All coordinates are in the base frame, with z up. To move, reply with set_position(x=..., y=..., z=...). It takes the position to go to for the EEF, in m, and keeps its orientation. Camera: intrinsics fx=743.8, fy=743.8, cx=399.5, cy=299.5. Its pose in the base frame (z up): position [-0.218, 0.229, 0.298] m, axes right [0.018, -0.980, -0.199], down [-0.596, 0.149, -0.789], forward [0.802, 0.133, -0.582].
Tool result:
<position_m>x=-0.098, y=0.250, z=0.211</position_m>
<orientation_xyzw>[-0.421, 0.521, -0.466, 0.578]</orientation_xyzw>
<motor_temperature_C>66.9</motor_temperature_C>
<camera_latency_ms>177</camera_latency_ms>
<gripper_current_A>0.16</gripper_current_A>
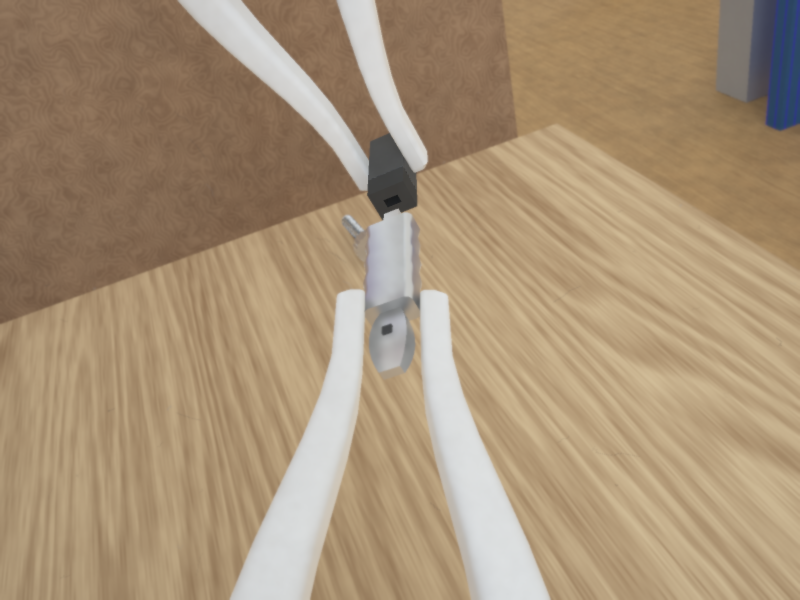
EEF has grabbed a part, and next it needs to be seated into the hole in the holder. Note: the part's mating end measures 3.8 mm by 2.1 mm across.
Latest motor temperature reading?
66.9 C
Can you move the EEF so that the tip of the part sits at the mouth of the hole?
set_position(x=-0.069, y=0.253, z=0.199)
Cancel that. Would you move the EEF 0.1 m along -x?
set_position(x=-0.198, y=0.250, z=0.211)
